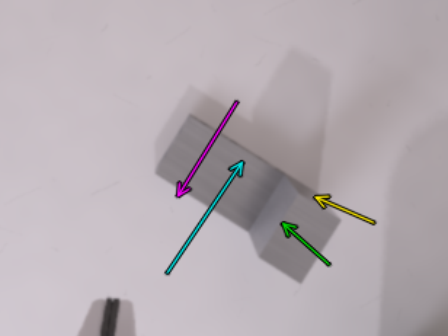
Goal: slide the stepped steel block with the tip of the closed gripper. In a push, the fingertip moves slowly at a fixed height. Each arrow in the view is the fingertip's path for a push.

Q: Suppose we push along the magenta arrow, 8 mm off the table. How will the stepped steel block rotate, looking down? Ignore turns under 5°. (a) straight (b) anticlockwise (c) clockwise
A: b
